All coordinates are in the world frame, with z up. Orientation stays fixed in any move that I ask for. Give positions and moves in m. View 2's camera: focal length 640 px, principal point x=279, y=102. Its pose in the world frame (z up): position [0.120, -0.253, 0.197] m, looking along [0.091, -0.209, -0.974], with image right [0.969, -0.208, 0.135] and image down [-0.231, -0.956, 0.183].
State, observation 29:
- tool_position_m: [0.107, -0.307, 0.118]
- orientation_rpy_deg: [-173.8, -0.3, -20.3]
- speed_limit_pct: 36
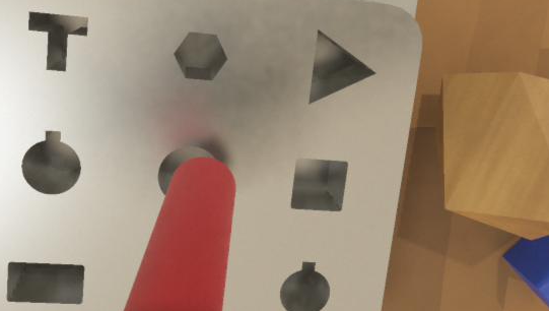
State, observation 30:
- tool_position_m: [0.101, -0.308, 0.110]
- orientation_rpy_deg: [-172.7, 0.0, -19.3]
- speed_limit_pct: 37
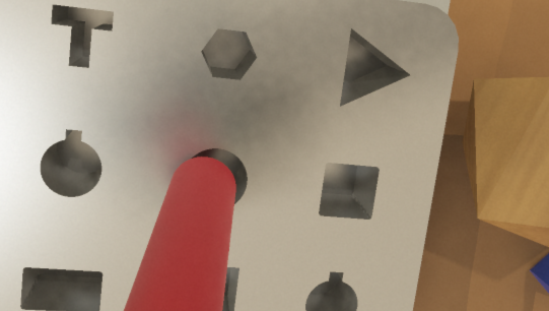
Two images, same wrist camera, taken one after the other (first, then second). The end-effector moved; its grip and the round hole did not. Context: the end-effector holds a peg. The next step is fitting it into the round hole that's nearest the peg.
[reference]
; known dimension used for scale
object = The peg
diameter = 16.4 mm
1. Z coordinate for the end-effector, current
0.110

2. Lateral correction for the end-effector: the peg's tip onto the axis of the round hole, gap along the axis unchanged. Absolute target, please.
[0.104, -0.307, 0.110]

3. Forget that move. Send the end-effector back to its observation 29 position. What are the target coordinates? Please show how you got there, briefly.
Now at [0.101, -0.308, 0.110]
Move by [0.006, 0.001, 0.008]
x: 0.101 + 0.006 = 0.107
y: -0.308 + 0.001 = -0.307
z: 0.110 + 0.008 = 0.118
Final answer: [0.107, -0.307, 0.118]

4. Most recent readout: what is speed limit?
37%
